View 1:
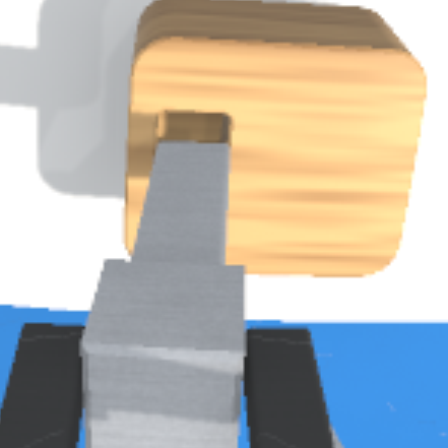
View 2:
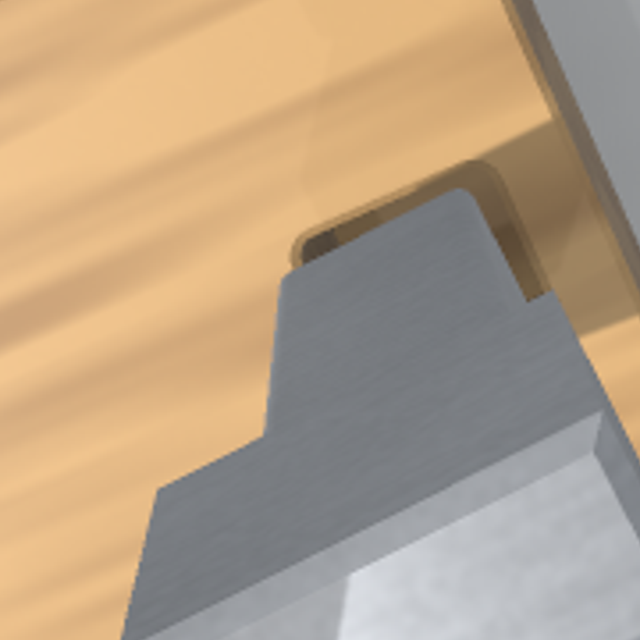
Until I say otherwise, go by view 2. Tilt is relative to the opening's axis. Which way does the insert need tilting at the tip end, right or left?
Right

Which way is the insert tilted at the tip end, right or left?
Left

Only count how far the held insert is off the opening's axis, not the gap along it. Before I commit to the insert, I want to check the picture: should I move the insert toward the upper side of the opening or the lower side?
Move it toward the lower side in the picture.

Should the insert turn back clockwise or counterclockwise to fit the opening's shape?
clockwise

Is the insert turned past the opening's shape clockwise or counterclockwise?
counterclockwise
